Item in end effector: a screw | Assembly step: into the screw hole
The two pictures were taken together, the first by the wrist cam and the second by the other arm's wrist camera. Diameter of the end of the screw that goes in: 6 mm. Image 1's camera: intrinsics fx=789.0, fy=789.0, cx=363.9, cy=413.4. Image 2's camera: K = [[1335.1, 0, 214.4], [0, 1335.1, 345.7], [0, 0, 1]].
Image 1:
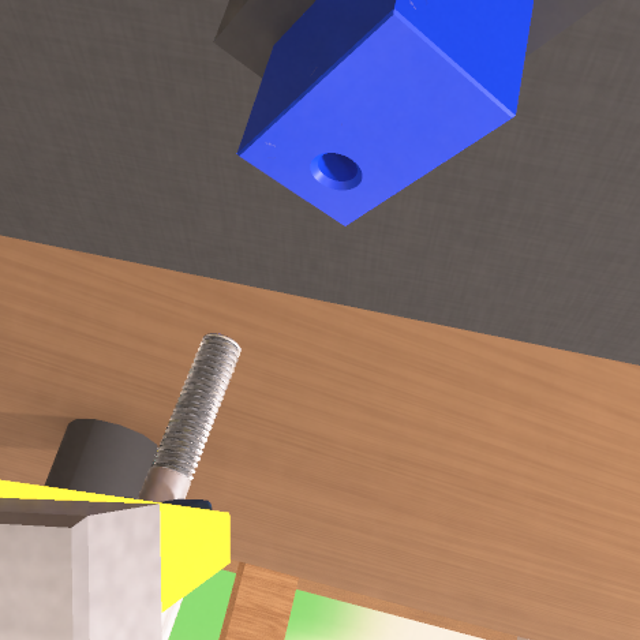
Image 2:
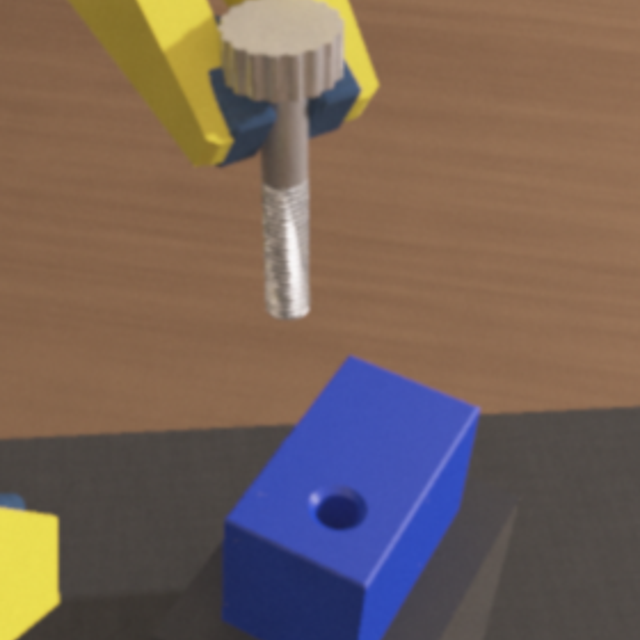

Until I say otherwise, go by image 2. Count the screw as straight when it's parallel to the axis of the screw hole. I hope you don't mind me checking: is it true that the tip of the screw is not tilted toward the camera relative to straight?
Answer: No
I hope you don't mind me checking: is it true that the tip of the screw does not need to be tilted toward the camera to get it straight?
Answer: Yes
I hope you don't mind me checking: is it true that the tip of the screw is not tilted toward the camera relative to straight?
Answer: No
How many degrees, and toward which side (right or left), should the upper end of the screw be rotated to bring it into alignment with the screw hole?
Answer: 3.7° to the right
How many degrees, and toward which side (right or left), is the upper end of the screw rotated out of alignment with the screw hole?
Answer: 3.7° to the left
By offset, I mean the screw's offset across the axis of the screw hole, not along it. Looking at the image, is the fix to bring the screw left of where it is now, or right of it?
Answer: The fix is to bring it right.
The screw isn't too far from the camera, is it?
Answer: Yes, it is.
